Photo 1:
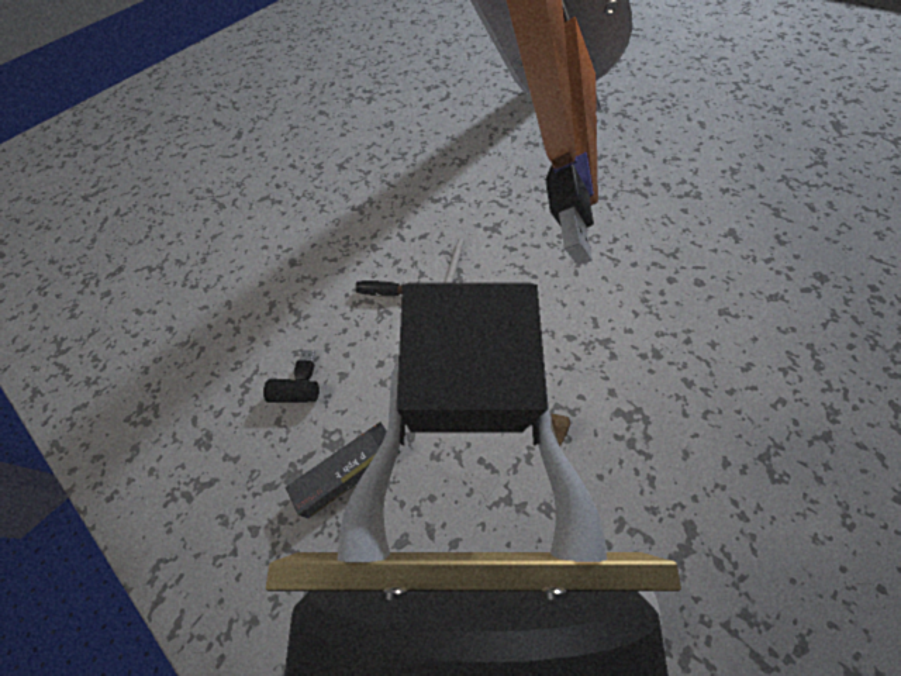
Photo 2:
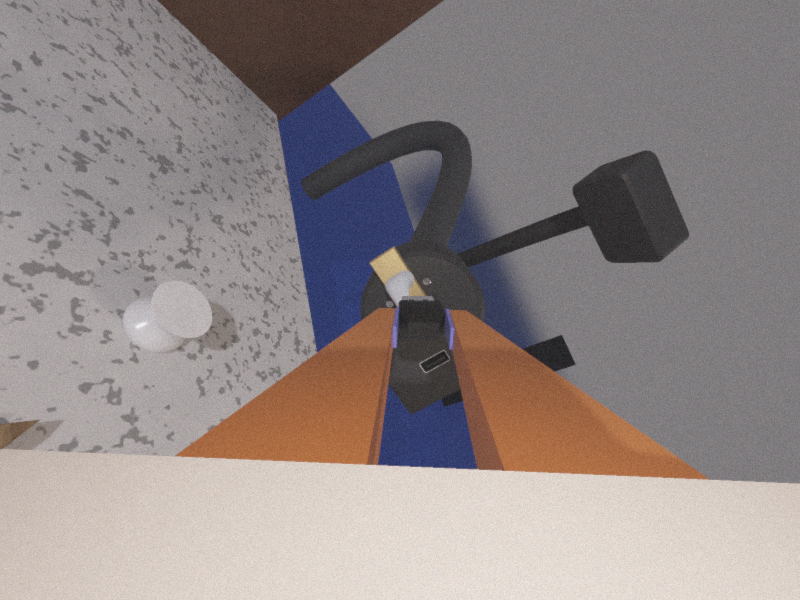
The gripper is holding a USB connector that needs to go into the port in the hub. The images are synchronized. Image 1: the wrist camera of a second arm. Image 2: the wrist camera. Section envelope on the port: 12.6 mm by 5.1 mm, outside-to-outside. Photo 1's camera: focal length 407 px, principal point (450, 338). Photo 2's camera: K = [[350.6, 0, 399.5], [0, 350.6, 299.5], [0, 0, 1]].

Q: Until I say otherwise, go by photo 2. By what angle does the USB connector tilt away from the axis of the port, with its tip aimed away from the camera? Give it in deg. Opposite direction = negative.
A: -1.2

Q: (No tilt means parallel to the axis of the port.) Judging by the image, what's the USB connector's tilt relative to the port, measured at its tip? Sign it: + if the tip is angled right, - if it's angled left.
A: -3.1°

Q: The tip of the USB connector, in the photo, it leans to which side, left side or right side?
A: left

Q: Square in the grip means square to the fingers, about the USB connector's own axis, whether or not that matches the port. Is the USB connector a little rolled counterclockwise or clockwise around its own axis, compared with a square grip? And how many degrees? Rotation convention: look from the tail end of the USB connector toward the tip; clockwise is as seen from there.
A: 0.0 degrees

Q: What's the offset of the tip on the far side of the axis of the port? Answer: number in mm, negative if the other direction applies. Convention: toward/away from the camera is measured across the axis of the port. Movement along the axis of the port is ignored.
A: -32

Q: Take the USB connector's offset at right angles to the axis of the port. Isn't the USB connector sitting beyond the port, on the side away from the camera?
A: No

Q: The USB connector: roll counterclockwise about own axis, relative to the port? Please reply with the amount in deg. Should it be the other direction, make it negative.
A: -33.9
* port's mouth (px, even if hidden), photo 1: (470, 301)
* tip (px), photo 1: (578, 255)
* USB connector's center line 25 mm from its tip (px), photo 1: (566, 183)
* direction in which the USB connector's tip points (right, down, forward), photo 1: [0.04, 0.94, -0.33]
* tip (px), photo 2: (417, 301)
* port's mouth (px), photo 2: (434, 361)
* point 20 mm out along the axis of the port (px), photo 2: (437, 385)
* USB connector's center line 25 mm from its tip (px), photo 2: (422, 325)
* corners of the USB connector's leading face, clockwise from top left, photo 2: (402, 295), (432, 296), (432, 306), (401, 306)
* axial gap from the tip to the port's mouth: 10 mm
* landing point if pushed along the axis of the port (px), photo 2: (417, 294)
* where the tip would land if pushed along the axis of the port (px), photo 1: (582, 285)
